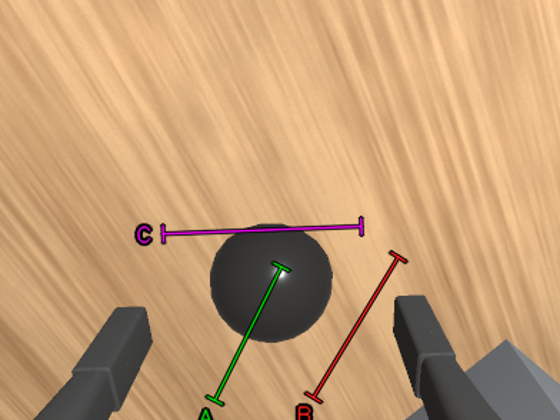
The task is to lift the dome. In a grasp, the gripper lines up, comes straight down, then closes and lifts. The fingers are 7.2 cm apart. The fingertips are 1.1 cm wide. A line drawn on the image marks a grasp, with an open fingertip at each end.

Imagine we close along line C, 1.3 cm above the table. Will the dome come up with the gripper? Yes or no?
No
